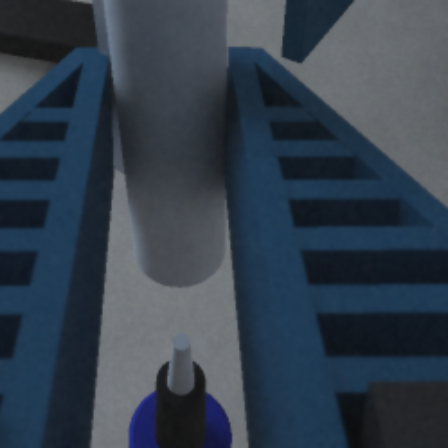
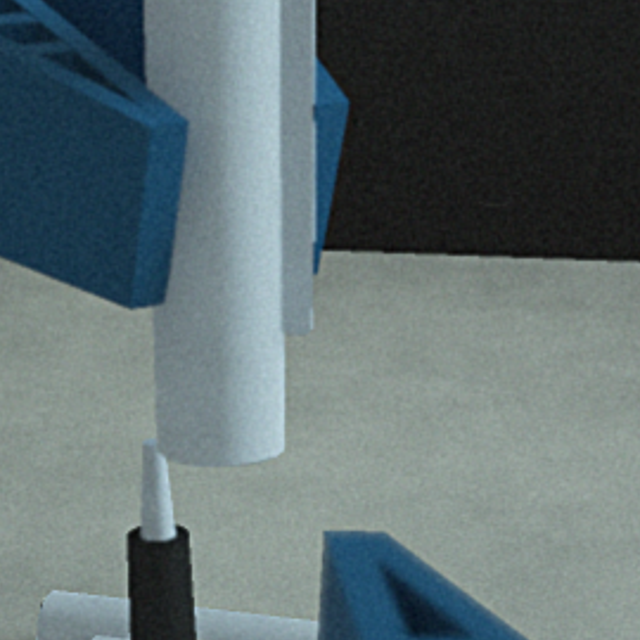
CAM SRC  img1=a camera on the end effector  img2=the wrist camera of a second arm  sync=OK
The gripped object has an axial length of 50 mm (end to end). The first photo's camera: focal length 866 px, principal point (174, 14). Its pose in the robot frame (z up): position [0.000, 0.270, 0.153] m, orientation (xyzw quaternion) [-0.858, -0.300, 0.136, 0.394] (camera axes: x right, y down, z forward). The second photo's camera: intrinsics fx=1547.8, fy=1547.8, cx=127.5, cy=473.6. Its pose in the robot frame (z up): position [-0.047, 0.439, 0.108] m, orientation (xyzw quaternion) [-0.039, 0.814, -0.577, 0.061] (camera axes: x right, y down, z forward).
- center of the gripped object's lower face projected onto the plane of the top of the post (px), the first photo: (179, 256)
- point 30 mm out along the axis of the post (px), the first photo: (184, 162)
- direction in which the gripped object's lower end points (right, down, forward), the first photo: [0.04, 0.74, 0.67]
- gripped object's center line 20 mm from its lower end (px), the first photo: (173, 135)
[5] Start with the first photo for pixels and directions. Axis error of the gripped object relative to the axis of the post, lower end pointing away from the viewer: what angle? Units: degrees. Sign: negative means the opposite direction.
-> 1
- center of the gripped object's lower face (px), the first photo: (179, 247)
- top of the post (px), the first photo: (181, 341)
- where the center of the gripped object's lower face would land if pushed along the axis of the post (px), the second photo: (221, 471)
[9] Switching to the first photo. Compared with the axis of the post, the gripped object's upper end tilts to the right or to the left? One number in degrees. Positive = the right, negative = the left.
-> -2
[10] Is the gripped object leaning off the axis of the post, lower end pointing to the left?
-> no
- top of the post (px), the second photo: (153, 441)
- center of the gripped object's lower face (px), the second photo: (220, 450)
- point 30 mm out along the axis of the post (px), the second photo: (135, 98)
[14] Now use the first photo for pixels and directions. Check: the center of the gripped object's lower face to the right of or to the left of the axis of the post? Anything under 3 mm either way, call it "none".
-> none
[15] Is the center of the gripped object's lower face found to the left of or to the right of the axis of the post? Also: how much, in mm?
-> left, 0.3 mm
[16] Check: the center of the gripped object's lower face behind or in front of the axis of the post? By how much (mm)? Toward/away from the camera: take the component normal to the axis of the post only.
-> behind, 10.6 mm
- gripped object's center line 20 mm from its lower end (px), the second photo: (217, 208)
